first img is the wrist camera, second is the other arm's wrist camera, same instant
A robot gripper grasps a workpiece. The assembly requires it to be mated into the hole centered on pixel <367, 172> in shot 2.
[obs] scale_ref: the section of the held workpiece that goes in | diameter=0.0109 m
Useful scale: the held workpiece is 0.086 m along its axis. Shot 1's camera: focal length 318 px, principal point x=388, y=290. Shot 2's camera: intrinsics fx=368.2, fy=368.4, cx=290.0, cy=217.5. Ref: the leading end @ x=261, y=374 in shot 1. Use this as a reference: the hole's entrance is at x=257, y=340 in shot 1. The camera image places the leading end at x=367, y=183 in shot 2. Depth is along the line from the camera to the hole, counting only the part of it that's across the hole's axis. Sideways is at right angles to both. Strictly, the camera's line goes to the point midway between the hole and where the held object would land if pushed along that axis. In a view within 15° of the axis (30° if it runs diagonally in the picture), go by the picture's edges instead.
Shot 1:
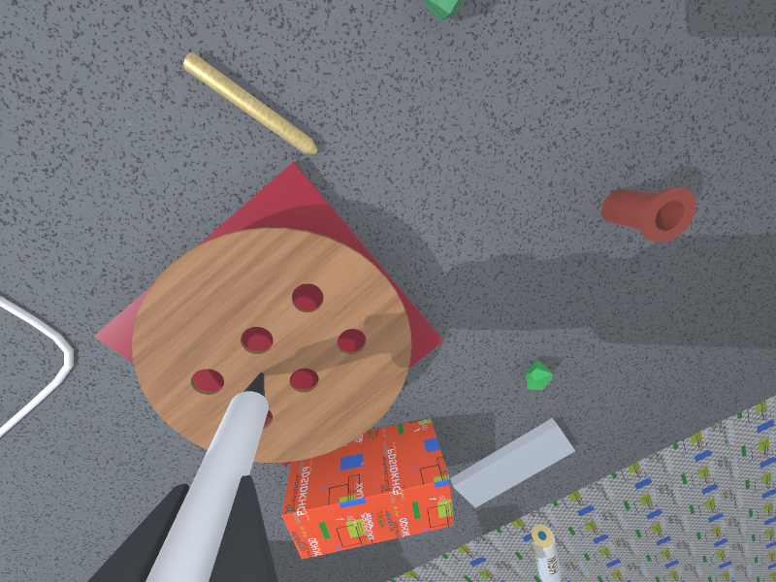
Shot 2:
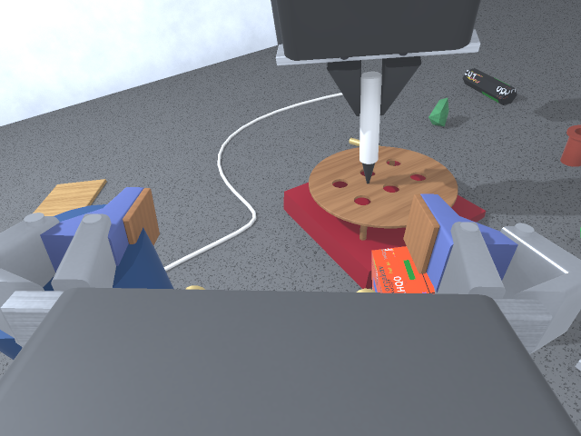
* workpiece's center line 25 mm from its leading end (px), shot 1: x=247, y=412
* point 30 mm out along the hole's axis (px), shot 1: x=240, y=382
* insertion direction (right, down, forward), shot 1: [-0.19, -0.33, 0.92]
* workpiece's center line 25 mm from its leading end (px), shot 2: x=368, y=155
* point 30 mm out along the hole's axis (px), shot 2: x=370, y=140
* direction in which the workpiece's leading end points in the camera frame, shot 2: [0.10, 0.79, 0.60]
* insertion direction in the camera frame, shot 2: [0.07, 0.78, 0.62]
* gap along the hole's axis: 0.2 mm
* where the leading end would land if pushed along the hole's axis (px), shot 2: x=367, y=183
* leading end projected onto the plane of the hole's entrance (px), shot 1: x=261, y=374

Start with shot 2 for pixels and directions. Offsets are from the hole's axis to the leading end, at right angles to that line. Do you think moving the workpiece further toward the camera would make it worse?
Yes

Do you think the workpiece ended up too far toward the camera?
Yes

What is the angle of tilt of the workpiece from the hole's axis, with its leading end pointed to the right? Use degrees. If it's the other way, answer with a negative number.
2.2

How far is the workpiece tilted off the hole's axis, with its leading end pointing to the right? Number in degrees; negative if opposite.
2.2

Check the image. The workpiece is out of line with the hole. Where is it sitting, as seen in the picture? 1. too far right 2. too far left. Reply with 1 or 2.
1

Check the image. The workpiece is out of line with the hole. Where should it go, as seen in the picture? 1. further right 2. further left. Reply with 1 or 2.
2
